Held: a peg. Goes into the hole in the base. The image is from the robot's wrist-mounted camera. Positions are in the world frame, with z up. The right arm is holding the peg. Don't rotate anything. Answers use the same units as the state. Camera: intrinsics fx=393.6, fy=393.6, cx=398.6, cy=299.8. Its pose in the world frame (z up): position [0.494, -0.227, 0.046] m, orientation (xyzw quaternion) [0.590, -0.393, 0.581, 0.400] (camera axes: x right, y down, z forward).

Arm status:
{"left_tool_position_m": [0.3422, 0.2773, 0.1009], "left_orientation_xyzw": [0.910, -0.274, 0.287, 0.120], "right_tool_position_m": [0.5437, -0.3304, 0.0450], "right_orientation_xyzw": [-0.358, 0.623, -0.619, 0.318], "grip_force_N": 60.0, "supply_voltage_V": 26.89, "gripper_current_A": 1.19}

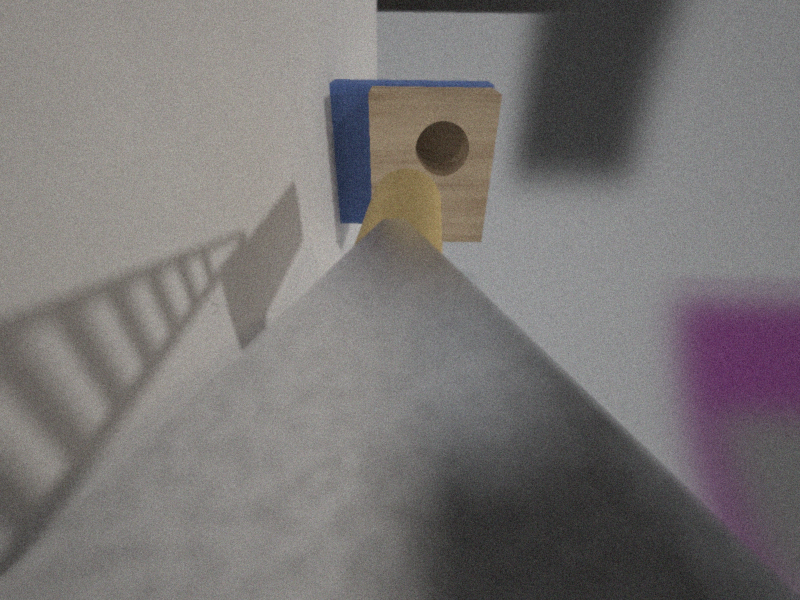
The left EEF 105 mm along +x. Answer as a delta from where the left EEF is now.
[0.1050, 0.0000, 0.0000]

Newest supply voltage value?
26.89 V
